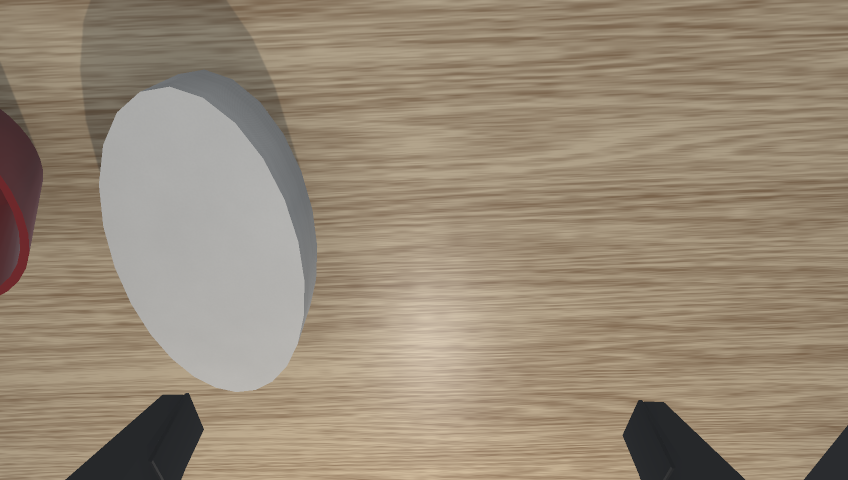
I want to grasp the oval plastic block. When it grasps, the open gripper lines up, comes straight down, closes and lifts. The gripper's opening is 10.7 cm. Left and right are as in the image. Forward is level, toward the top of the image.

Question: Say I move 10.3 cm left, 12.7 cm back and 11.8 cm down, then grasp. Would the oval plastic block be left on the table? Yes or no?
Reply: Yes

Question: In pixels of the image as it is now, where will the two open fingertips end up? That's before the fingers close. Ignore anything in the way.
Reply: [173, 374] and [342, 377]
